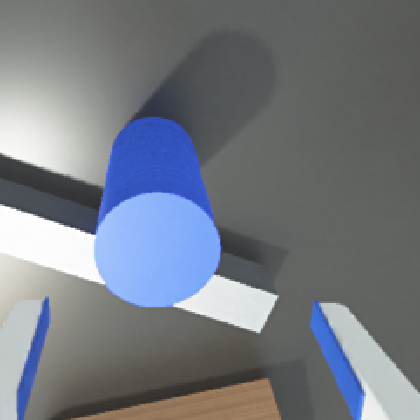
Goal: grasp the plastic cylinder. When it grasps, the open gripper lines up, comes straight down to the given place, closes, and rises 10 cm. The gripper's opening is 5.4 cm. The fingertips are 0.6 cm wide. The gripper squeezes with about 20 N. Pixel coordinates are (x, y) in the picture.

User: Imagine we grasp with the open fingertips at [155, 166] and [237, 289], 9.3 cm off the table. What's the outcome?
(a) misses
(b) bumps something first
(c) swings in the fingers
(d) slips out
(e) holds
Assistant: d
